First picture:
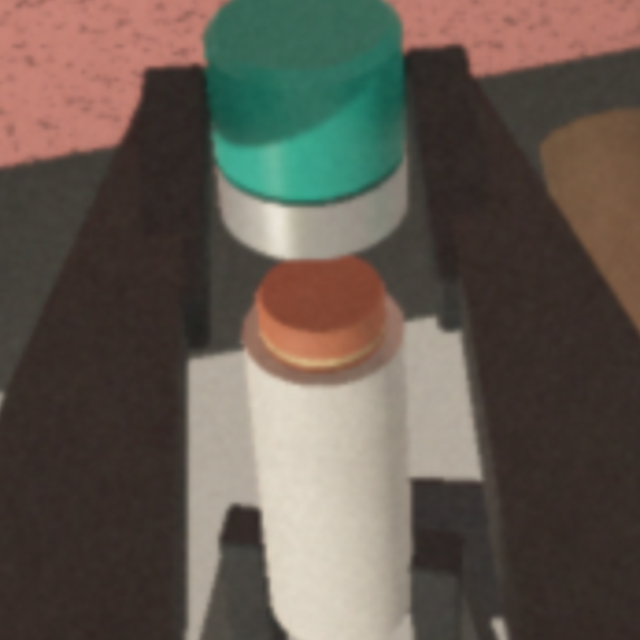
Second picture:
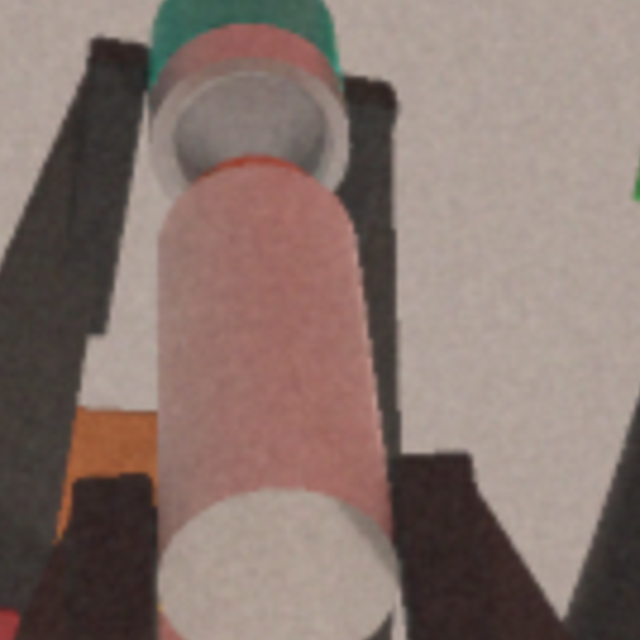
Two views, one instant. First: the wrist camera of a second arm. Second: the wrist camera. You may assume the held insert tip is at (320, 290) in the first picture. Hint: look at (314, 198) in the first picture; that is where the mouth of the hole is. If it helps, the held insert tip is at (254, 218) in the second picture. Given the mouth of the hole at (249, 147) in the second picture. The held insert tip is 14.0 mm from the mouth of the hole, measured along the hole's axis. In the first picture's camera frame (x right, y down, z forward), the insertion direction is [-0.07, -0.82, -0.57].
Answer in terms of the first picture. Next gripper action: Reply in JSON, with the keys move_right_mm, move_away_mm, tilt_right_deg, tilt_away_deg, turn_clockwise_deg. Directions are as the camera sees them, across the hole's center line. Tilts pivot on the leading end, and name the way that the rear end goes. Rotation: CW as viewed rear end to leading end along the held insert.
{"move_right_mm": 0.0, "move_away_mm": 0.0, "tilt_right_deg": 0, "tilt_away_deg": 0, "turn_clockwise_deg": 0}
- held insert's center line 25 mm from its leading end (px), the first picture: (331, 437)
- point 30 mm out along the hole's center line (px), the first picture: (327, 386)
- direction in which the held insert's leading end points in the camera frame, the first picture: [-0.07, -0.82, -0.57]
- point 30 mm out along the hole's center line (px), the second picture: (260, 307)
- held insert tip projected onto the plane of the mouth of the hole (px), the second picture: (249, 147)
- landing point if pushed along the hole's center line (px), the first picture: (314, 198)
